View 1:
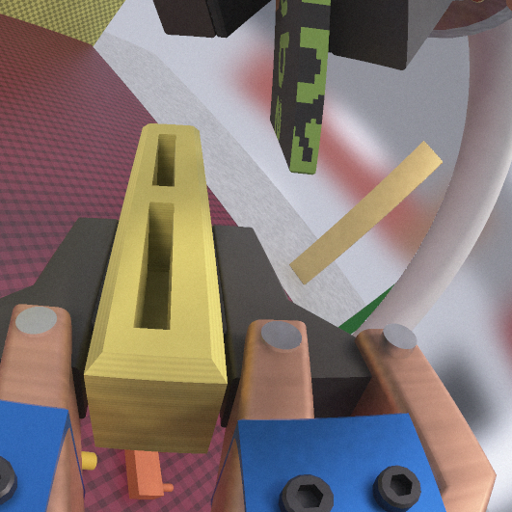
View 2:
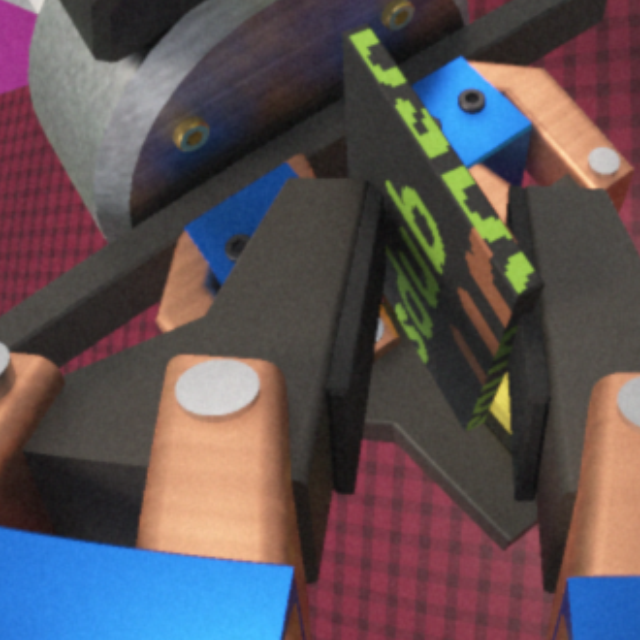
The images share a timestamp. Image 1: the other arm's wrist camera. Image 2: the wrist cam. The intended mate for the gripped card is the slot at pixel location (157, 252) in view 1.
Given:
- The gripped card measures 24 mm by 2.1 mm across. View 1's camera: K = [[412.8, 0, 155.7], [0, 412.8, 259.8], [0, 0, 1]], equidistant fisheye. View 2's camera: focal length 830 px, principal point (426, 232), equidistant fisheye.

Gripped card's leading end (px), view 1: (286, 141)
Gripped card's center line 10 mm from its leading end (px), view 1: (293, 46)
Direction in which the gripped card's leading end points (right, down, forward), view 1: [0.00, 0.87, 0.49]
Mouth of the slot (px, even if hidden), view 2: (508, 322)
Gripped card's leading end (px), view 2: (414, 326)
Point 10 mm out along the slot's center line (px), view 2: (511, 282)
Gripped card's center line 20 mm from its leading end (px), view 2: (425, 230)
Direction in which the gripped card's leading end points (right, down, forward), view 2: [-0.06, 0.48, 0.88]
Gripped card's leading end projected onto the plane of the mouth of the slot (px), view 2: (423, 383)
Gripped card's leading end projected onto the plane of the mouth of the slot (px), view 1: (262, 259)
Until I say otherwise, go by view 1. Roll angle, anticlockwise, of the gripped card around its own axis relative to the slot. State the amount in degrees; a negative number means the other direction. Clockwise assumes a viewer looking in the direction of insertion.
-8
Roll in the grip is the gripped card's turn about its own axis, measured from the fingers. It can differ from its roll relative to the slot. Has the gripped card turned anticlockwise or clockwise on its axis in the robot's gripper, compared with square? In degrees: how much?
32 degrees anticlockwise
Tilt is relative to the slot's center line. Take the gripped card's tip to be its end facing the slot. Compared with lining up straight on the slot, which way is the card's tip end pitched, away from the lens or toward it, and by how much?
Toward the lens, 7°
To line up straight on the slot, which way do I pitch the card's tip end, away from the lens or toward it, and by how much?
Away from the lens, 7°
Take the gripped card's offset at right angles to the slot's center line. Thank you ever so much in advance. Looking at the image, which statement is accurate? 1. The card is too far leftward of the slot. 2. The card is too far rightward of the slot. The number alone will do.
2
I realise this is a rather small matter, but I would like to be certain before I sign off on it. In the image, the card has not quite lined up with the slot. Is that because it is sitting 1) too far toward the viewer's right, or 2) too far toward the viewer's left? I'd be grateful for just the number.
1
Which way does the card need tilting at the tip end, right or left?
Left
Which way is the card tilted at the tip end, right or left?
Right
